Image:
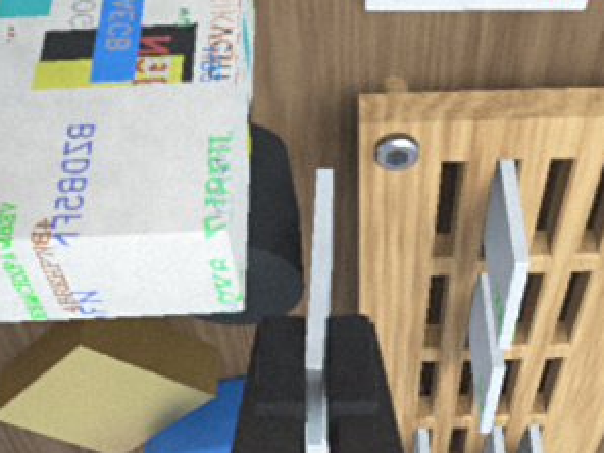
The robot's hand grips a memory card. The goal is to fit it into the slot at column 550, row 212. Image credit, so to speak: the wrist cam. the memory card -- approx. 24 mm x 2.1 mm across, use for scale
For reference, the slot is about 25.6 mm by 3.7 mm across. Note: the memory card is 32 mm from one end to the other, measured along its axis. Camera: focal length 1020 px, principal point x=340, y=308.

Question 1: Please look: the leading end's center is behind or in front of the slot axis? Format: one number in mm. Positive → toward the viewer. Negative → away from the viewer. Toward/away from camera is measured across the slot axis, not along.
17.0

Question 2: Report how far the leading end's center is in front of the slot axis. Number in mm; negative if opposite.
17.0

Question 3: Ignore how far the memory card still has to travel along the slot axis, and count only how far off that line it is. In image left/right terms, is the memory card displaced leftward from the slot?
Yes

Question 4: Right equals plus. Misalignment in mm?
-35.5 mm

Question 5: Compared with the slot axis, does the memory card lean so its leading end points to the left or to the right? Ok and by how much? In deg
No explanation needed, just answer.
right, 3.6°

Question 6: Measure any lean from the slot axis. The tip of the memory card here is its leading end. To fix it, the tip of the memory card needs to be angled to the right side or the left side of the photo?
It needs to be angled to the left side.

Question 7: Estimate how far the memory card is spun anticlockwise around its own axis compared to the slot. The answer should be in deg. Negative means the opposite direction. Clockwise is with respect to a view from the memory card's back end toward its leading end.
-1.7

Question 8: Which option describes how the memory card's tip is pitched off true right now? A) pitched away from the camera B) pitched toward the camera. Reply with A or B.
B

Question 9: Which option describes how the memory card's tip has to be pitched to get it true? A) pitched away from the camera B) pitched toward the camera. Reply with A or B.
A
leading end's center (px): x=324, y=218
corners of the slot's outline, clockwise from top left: x=551, y=160, x=574, y=160, x=549, y=257, x=528, y=258
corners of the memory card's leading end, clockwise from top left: x=317, y=167, x=332, y=168, x=331, y=262, x=318, y=262
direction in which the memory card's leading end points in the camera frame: [0.04, -0.85, 0.52]
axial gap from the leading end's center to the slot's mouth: 9.8 mm
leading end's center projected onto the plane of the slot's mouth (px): x=324, y=169
